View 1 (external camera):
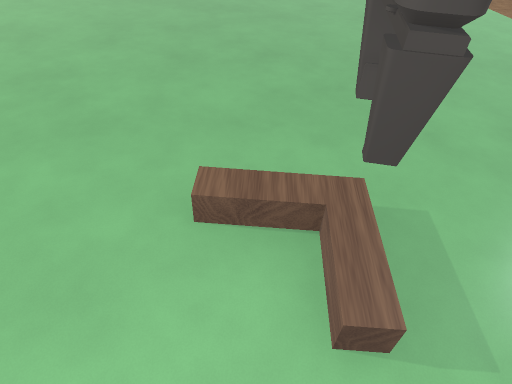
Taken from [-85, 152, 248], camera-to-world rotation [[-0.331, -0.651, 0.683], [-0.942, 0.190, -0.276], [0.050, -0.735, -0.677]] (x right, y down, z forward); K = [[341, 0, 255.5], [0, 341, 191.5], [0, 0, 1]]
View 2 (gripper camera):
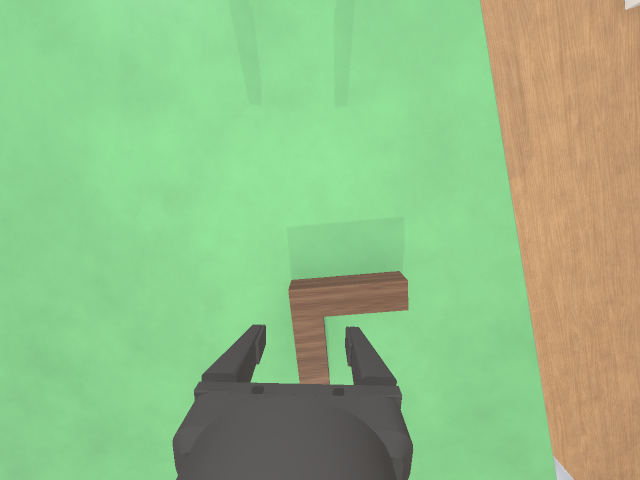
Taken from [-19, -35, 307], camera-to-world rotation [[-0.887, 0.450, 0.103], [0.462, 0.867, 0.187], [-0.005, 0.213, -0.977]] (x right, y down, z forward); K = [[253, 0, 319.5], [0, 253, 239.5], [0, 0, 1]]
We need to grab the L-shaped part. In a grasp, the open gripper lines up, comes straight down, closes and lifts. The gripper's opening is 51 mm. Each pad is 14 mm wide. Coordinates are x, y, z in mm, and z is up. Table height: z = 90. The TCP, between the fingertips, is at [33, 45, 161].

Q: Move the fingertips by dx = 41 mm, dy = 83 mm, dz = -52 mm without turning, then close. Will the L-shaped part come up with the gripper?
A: Yes.

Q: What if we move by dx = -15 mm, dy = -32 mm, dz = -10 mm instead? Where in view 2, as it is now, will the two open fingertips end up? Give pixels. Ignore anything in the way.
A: [264, 276] and [342, 278]
